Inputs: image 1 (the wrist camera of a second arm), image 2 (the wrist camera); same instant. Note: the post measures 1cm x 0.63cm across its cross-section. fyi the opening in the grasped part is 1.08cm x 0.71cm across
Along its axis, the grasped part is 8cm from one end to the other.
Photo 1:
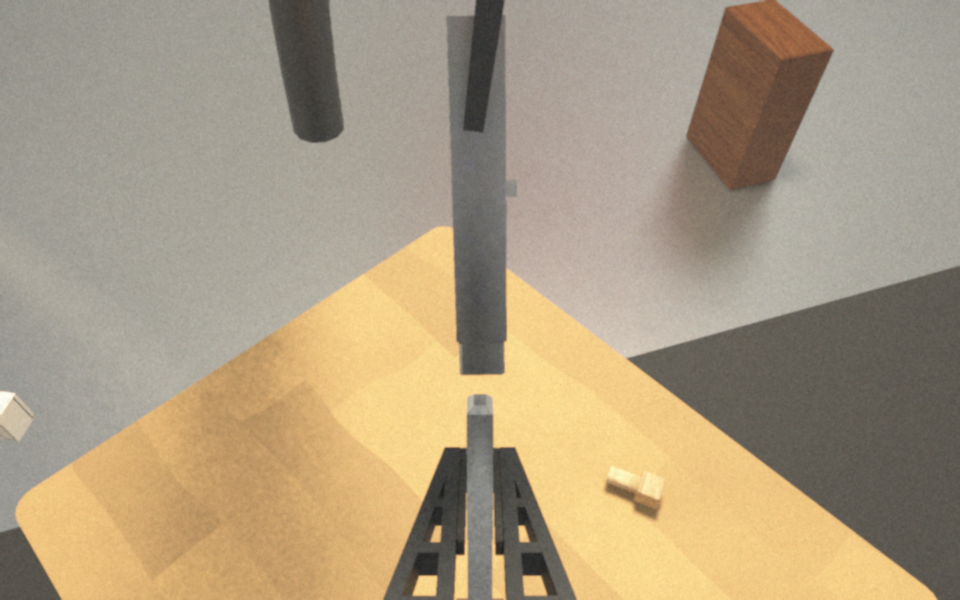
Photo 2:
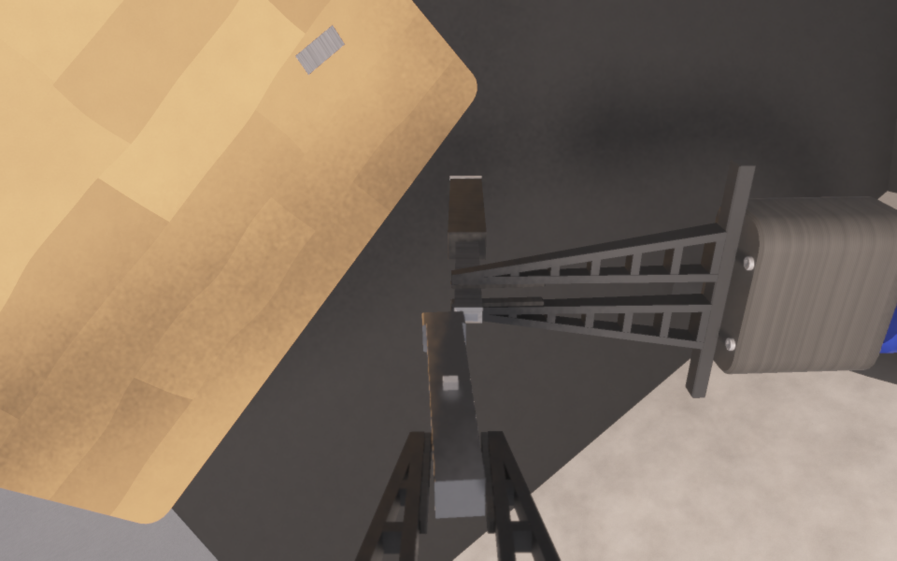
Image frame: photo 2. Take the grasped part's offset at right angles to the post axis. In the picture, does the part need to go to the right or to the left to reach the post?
It needs to go to the right.
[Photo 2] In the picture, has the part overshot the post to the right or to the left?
It has overshot to the left.
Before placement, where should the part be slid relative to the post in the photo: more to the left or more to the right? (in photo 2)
It should be slid more to the right.
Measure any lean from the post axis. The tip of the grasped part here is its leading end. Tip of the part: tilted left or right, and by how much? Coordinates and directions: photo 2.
Left by 4°
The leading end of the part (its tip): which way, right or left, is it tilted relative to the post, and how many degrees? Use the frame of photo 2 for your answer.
Left, 4°
